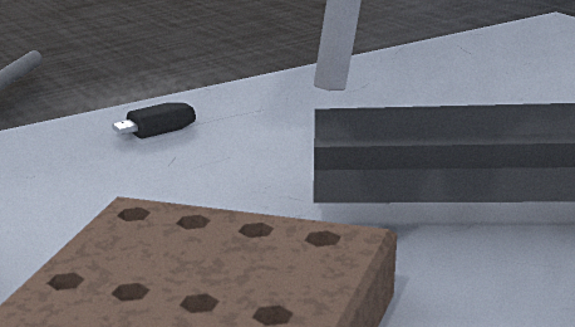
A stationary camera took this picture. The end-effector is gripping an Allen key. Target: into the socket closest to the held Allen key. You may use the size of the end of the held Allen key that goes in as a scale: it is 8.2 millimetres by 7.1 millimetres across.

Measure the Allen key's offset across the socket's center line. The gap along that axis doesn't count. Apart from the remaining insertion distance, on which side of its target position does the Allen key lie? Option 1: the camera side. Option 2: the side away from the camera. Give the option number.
2
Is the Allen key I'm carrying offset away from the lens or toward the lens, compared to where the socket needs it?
It's offset away from the lens.
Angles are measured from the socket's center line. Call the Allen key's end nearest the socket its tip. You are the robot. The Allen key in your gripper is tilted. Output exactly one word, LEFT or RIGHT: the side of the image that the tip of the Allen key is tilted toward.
LEFT
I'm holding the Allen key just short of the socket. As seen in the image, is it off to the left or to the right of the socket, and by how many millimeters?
To the right, 1 mm
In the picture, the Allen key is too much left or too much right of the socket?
Too much right
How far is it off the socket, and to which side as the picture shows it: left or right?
1 mm to the right
